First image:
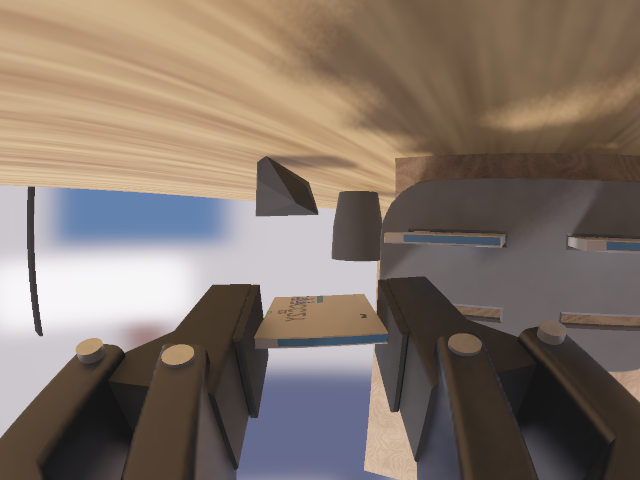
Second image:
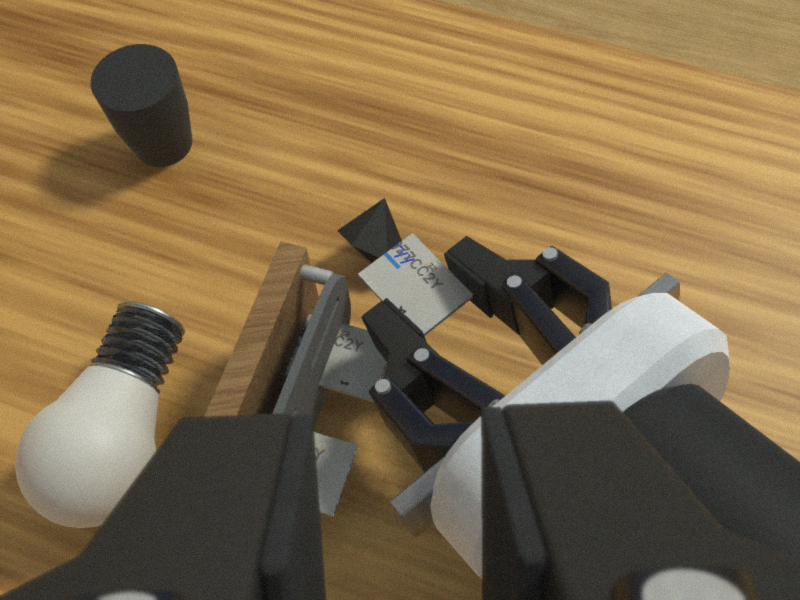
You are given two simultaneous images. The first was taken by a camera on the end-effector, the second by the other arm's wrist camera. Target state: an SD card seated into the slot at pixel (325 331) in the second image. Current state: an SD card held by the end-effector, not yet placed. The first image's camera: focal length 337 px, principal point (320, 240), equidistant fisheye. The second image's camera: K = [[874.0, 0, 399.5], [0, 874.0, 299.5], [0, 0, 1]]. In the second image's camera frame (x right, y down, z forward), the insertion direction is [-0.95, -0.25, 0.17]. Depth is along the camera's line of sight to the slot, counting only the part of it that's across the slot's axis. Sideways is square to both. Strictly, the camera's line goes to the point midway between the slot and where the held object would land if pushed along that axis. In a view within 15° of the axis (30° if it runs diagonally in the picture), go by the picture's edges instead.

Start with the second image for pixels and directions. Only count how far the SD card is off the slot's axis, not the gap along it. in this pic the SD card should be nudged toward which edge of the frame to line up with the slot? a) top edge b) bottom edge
b

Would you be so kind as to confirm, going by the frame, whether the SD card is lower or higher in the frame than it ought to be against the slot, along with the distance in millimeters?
Higher, 30.1 mm
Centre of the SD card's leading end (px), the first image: (319, 299)
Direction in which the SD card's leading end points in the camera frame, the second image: [-0.63, -0.67, 0.39]
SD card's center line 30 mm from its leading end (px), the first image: (321, 338)
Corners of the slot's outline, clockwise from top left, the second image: (337, 297), (338, 301), (313, 366), (312, 363)
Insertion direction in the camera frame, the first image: [0.54, -0.03, 0.84]
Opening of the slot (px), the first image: (452, 310)
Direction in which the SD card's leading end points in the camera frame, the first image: [-0.01, -0.07, 1.00]
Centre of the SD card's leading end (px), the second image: (385, 254)

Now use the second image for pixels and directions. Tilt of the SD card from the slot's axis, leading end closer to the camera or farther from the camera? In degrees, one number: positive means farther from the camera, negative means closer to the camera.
+17

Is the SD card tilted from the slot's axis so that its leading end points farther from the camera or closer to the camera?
Farther

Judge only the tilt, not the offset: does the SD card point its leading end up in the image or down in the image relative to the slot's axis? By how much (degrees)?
Up, 29°

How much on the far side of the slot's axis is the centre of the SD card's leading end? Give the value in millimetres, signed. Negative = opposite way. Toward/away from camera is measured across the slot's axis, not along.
+15.5

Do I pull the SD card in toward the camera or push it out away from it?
Pull it in toward the camera, 15.5 mm.
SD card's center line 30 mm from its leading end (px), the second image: (442, 313)

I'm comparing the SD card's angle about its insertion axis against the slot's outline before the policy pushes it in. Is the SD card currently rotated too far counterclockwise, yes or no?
Yes.
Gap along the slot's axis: 9.6 mm
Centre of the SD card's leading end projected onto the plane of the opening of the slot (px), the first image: (337, 293)
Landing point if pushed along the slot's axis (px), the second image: (359, 247)
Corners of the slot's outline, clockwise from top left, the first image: (408, 301), (500, 309), (499, 320), (407, 310)
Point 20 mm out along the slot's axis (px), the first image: (434, 333)
